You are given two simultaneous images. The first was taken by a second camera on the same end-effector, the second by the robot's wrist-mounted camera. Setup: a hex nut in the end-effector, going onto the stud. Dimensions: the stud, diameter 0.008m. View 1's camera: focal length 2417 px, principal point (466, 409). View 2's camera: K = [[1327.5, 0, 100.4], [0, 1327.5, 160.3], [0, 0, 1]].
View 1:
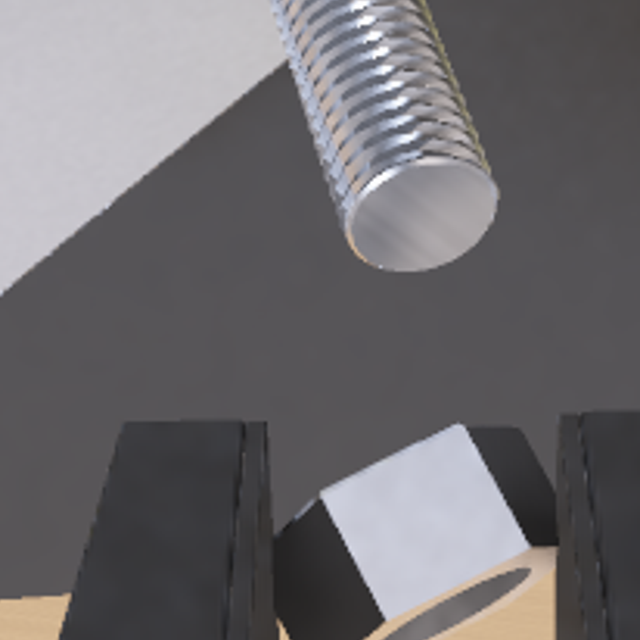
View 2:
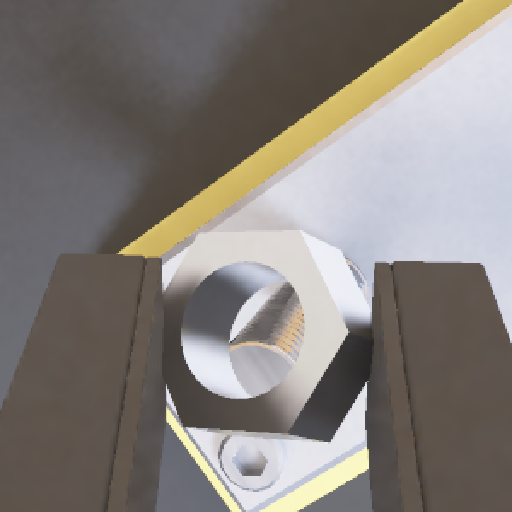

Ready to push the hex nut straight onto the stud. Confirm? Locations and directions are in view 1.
Not yet. Tilt the hex nut's rear end 10 deg to the left and 26 deg nearer to the camera, pivoting on its leading end. Move the hex nut 6 mm to the right and 6 mm nearer to the camera. Then guide it straight on.

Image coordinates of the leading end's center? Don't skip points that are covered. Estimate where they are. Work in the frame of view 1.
(384, 490)

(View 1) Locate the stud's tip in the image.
(423, 218)

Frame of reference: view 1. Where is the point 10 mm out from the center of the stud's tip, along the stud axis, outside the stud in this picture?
(475, 366)

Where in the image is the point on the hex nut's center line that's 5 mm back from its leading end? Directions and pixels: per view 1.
(432, 580)

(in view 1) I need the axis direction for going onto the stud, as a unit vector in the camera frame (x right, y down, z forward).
[-0.25, -0.74, 0.63]

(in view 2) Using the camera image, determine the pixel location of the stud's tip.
(255, 390)

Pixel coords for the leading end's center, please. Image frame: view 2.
(286, 344)

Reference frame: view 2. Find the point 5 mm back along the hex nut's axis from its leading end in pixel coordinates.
(253, 333)

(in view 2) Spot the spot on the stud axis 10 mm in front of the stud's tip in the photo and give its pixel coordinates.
(222, 436)

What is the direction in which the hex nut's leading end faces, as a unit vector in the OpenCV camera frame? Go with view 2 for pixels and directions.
[0.55, 0.25, 0.80]

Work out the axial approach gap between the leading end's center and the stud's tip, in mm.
10

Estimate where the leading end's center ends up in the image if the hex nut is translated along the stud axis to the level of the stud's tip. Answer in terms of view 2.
(316, 304)

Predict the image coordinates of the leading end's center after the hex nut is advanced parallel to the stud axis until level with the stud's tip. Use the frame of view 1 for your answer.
(337, 336)
